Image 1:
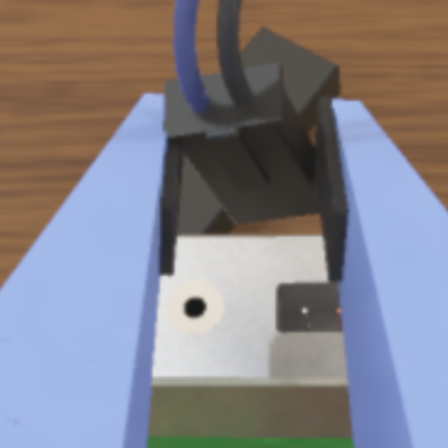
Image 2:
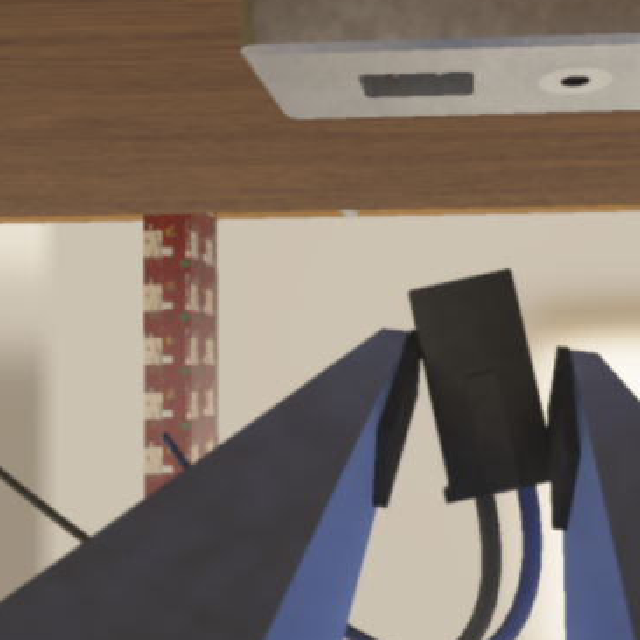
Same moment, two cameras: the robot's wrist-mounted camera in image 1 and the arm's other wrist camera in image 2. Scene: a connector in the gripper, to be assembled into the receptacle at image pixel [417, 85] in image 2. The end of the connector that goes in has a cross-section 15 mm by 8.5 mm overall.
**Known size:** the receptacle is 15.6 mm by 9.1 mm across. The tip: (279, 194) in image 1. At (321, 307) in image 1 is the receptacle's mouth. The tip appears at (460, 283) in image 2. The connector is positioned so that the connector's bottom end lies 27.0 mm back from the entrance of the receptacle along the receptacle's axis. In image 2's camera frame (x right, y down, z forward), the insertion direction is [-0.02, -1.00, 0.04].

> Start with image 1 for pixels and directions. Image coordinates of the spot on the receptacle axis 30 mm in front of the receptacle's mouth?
(313, 222)
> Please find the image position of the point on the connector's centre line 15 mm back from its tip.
(252, 150)
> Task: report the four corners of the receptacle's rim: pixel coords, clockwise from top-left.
(276, 282), (366, 282), (368, 332), (275, 332)
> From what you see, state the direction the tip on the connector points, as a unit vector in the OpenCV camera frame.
[0.30, 0.56, 0.77]
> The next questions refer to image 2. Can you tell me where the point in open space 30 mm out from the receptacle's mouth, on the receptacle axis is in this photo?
(421, 301)
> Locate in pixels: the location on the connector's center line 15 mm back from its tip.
(482, 385)
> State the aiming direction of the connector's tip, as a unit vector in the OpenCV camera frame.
[-0.21, -0.97, 0.11]
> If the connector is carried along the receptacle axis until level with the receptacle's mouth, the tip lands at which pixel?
(456, 100)
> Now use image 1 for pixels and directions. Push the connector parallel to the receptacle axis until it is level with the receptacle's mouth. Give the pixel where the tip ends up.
(290, 272)
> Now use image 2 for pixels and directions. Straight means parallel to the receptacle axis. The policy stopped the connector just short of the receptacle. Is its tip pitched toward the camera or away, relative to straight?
Its tip is pitched away from the camera.
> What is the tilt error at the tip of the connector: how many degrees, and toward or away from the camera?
4° away from the camera
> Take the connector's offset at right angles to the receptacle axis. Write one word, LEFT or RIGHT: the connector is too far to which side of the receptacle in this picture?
RIGHT
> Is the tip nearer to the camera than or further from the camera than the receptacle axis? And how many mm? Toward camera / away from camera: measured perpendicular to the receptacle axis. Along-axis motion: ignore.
6.2 mm further
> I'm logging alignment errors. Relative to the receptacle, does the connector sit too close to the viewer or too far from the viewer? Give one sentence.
It sits too far from the viewer.
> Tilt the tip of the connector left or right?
Right
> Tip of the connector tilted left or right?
Left
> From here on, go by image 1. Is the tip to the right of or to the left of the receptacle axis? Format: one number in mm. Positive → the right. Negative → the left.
-4.6
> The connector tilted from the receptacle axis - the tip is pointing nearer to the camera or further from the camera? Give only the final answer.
Further
